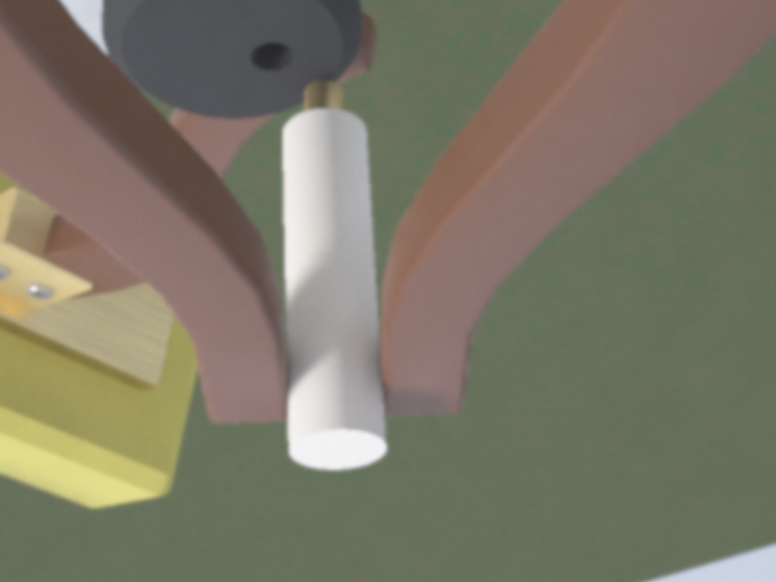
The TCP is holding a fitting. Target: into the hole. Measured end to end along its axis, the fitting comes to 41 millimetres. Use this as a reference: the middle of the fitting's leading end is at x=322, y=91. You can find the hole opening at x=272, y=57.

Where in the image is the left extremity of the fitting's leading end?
x=304, y=91

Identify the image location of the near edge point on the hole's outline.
x=272, y=43

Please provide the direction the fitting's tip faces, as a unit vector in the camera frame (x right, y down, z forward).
[-0.04, -0.90, 0.44]

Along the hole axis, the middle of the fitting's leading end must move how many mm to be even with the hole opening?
1 mm

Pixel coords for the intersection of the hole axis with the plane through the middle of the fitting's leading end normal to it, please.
x=273, y=64

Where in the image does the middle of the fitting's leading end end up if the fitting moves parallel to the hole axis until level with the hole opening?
x=322, y=84

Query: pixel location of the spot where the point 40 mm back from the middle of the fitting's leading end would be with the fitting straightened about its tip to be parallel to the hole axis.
x=337, y=434

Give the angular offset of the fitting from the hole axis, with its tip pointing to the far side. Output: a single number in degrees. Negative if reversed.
-2.2

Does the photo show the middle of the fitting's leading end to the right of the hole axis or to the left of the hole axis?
right

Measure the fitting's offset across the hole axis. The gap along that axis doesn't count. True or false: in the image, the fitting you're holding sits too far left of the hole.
False

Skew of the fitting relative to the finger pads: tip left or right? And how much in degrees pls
0.0 deg

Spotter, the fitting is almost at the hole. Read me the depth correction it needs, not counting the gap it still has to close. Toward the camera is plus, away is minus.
+4 mm

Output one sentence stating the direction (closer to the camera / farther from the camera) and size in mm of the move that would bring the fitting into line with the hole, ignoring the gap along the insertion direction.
Move it 4 mm closer to the camera.
